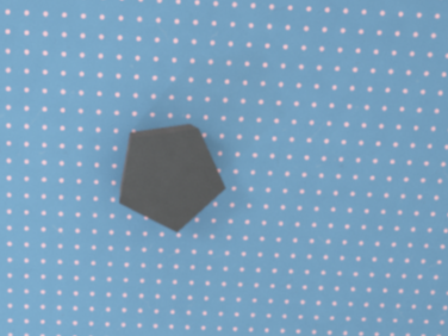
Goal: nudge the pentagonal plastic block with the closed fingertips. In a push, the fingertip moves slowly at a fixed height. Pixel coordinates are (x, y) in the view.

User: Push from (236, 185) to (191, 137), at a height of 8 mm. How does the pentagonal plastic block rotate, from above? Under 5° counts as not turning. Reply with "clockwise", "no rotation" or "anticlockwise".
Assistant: anticlockwise
